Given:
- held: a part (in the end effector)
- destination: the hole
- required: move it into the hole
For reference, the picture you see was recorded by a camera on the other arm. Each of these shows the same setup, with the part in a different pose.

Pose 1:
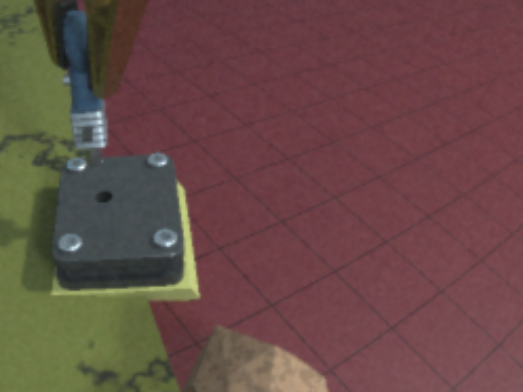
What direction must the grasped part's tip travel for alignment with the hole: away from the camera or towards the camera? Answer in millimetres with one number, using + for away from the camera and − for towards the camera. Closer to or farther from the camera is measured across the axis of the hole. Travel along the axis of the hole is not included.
2.8
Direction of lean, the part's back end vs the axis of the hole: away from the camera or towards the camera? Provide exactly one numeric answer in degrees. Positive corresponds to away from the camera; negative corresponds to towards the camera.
1
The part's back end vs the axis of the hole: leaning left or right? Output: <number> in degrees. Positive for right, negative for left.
-1
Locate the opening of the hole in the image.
(103, 196)
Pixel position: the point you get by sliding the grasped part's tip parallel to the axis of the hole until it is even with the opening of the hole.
(99, 202)
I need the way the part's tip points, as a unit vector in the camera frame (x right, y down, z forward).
[0.09, 0.79, 0.60]

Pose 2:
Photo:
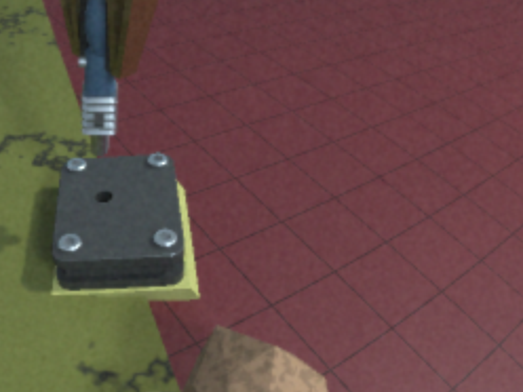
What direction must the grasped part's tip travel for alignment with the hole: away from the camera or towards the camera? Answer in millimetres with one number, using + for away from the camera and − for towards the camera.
5.9
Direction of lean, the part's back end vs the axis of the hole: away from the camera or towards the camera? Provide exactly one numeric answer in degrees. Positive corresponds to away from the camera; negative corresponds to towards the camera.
1
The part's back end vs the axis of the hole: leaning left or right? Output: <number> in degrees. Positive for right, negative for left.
5
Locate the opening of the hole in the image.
(103, 196)
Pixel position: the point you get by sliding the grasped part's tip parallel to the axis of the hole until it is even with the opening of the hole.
(105, 208)
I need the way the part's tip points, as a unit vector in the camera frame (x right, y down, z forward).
[-0.02, 0.80, 0.60]

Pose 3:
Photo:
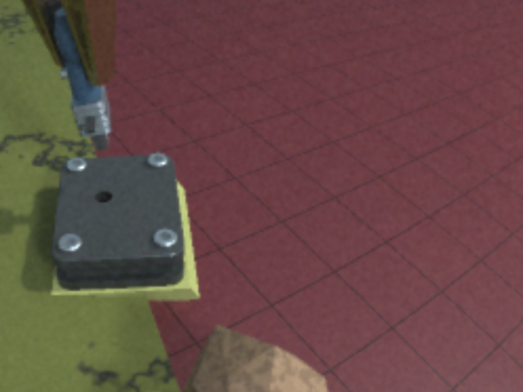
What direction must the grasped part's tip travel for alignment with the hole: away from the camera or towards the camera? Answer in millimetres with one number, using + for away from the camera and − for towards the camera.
-3.6
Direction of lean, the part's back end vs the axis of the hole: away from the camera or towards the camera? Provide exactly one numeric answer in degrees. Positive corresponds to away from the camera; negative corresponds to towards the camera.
-7
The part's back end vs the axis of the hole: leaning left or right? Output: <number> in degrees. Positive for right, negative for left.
-8
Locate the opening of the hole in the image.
(103, 196)
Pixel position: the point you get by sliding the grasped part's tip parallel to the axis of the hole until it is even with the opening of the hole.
(106, 188)
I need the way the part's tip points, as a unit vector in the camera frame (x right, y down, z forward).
[0.19, 0.68, 0.70]

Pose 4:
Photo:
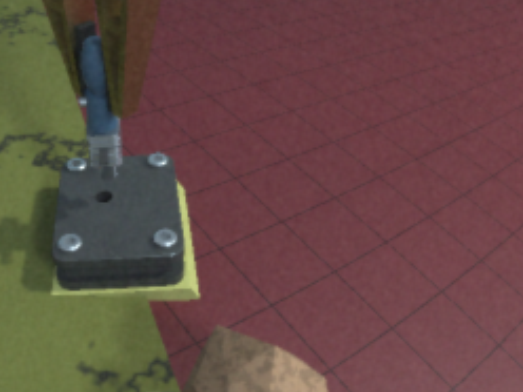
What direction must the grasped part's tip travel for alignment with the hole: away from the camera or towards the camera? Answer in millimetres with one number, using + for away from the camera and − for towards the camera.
3.2
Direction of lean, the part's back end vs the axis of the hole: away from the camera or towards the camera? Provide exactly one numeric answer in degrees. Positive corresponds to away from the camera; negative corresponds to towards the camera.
-7
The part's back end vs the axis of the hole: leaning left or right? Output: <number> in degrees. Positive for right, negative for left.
-1
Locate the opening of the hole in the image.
(103, 196)
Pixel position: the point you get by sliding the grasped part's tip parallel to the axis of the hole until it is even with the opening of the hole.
(111, 202)
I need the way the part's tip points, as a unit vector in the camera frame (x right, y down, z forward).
[0.07, 0.71, 0.70]

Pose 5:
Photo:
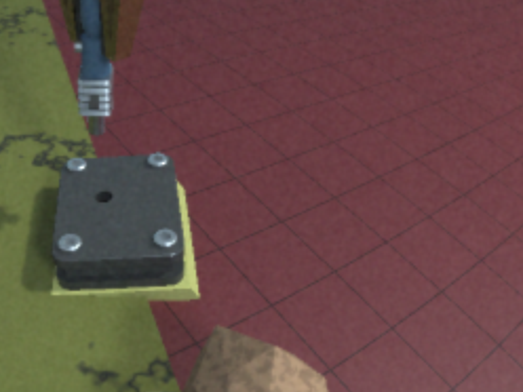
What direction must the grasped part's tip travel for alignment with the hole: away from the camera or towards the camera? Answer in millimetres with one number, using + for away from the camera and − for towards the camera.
-3.8
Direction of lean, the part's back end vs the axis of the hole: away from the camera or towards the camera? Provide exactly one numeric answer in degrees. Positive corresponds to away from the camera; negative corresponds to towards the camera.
-1
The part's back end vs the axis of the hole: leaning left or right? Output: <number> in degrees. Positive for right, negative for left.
4
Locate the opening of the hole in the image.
(103, 196)
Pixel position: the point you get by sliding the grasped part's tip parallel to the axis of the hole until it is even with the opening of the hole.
(102, 188)
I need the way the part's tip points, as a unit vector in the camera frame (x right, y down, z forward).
[-0.01, 0.77, 0.63]

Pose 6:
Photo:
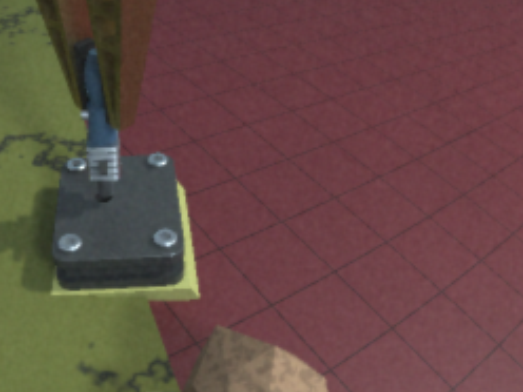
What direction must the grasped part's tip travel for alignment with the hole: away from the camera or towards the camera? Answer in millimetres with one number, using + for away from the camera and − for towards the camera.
3.8
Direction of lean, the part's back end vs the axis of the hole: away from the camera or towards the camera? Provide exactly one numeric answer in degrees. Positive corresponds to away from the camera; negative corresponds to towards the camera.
1
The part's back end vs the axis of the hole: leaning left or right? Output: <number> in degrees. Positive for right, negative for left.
2
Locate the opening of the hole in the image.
(103, 196)
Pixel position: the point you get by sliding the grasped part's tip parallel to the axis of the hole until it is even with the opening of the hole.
(107, 204)
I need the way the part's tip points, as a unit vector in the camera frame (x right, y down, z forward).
[0.04, 0.80, 0.60]

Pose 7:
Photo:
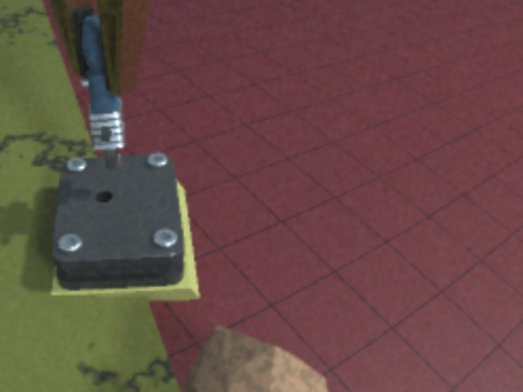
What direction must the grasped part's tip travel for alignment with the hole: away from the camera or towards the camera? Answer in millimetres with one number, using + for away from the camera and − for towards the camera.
-1.2
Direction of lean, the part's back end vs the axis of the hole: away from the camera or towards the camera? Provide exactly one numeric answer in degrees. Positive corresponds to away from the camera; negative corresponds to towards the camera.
6
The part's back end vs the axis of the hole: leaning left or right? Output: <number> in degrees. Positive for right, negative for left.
-2
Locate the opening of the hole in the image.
(103, 196)
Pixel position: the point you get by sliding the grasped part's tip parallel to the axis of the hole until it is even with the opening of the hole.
(115, 192)
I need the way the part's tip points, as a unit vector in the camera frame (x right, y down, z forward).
[0.11, 0.84, 0.53]

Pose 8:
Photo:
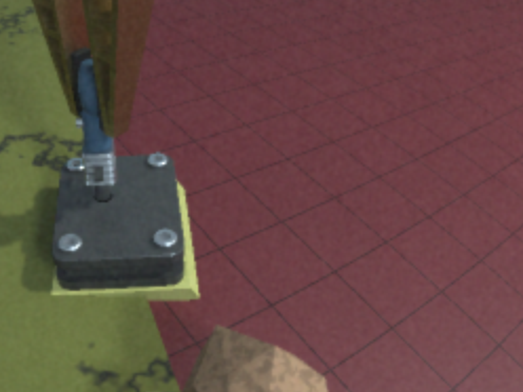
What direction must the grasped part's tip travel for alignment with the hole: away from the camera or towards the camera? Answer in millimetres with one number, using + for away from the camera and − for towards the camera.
0.0
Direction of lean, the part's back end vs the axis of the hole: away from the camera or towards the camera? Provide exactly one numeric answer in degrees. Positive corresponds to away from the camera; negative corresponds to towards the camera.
0
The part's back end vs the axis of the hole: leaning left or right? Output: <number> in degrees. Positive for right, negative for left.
0
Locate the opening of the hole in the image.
(103, 196)
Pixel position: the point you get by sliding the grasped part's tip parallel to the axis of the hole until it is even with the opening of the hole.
(103, 196)
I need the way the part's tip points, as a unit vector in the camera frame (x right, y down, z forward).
[0.07, 0.78, 0.62]
